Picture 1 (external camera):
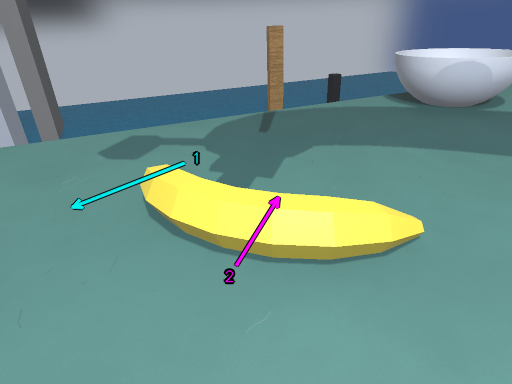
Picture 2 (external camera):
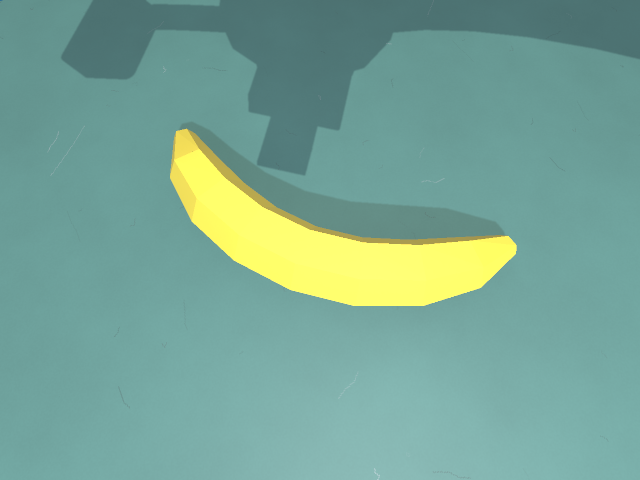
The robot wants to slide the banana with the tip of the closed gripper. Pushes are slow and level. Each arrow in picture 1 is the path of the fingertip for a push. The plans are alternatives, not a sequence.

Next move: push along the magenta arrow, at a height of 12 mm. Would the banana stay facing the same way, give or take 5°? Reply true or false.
false

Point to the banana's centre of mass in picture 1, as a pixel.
(239, 209)

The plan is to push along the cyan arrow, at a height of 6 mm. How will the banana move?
It slides, and turns counterclockwise by about 25° (seen from above).
